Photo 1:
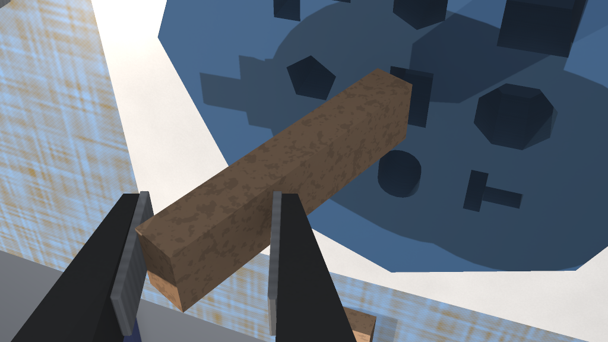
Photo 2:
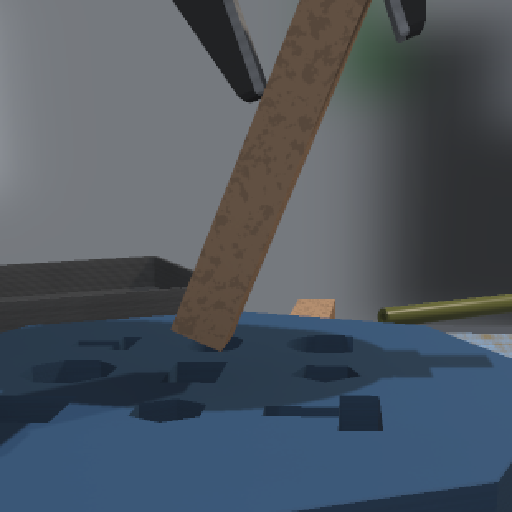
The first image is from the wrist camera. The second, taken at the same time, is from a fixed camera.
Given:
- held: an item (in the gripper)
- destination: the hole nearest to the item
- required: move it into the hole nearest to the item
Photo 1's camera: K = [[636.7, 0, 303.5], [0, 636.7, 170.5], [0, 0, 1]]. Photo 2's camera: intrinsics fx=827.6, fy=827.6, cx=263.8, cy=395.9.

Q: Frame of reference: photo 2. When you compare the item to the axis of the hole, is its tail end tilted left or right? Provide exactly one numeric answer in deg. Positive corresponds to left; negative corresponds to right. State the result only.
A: -23
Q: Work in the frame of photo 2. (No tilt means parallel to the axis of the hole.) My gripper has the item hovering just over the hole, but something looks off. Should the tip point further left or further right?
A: Further right.
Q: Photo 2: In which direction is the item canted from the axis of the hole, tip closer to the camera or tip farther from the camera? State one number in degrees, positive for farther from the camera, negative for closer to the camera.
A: 4
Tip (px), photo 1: (391, 103)
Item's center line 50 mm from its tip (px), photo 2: (282, 136)
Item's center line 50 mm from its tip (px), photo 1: (276, 187)
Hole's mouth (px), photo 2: (195, 371)
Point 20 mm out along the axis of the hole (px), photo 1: (394, 134)
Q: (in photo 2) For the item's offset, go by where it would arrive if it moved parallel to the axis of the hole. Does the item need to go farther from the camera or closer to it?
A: Farther from the camera, by 5 mm.
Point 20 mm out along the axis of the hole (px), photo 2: (192, 293)
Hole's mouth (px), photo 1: (408, 97)
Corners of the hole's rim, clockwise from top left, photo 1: (390, 65), (433, 73), (425, 127), (385, 119)
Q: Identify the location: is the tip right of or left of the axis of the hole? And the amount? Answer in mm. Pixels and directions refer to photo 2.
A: Right, 2 mm
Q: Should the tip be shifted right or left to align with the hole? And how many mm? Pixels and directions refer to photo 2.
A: Left, 2 mm
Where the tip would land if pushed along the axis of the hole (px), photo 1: (400, 84)
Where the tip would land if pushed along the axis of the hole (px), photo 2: (204, 376)
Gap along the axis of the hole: 11 mm
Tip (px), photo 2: (203, 332)
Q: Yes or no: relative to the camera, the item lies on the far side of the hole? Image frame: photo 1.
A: No
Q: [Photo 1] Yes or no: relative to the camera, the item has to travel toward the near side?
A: No
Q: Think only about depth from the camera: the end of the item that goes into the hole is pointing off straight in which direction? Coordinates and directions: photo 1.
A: Toward the camera
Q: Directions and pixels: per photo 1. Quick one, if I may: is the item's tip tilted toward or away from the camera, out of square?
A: Toward
